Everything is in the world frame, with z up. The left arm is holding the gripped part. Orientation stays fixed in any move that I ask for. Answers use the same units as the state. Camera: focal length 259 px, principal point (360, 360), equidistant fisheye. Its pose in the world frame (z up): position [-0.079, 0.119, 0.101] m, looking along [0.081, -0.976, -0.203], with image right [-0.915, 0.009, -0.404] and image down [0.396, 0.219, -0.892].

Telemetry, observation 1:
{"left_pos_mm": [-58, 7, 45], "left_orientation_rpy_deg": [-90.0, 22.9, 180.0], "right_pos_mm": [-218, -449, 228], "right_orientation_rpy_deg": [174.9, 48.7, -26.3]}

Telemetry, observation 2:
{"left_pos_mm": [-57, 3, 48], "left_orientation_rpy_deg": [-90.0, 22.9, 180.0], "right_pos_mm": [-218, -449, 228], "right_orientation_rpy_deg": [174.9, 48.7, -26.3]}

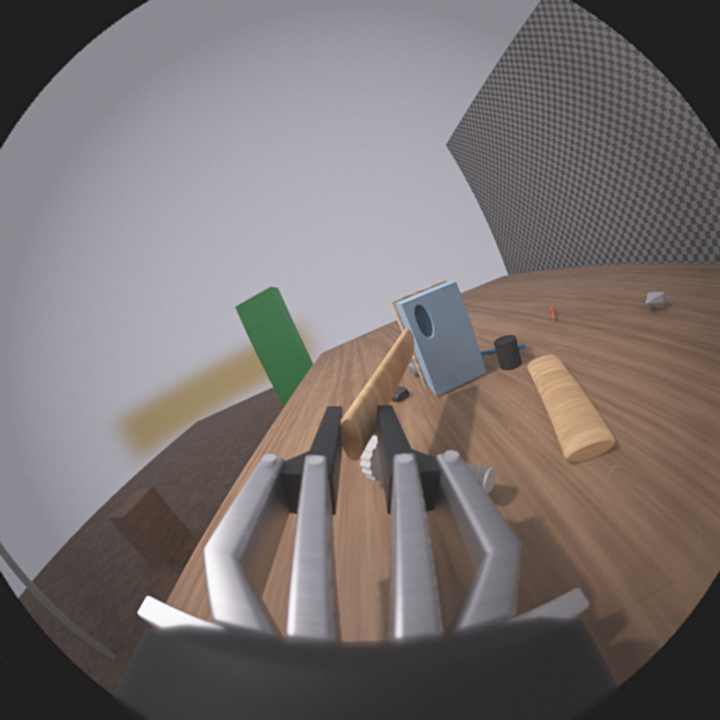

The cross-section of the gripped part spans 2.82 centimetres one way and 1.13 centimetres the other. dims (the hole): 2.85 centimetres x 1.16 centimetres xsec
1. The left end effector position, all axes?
[-57, 3, 48]
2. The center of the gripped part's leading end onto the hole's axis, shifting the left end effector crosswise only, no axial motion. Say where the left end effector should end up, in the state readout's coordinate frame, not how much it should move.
[-78, 3, 59]
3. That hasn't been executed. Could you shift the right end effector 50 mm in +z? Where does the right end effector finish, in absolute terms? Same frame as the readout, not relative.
[-218, -449, 278]
